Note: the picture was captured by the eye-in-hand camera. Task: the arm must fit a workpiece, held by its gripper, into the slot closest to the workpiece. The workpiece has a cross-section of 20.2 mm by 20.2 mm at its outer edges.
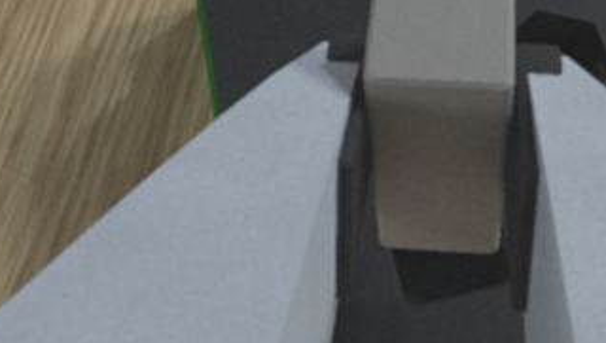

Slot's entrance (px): (445, 239)
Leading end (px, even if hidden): (441, 198)
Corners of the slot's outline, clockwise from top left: (379, 202), (482, 178), (515, 279), (405, 305)
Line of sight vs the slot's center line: 22 deg
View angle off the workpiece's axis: 28 deg
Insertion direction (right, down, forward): [0.03, 0.60, 0.80]
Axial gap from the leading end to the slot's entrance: 19.9 mm
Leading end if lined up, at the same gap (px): (448, 195)
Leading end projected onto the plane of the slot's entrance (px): (439, 242)
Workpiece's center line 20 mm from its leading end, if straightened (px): (443, 145)
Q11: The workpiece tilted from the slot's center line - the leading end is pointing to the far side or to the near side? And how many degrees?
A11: 4 deg to the near side
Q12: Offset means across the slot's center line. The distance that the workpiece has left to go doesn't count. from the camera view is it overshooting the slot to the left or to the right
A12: to the left
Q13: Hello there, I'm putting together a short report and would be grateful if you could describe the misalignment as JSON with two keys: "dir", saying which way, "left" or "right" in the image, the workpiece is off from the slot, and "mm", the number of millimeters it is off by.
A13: {"dir": "left", "mm": 1.2}
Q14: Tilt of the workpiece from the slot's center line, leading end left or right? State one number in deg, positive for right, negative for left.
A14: 1
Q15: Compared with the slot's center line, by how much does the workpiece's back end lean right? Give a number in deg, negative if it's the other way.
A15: -1
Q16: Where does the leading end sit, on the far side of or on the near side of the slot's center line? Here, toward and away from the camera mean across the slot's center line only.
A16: Near side
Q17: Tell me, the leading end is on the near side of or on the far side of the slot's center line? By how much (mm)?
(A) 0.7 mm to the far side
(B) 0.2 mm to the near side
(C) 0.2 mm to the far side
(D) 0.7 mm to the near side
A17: D
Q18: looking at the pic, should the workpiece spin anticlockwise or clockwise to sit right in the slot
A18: anticlockwise
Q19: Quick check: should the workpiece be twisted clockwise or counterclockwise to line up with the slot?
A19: counterclockwise
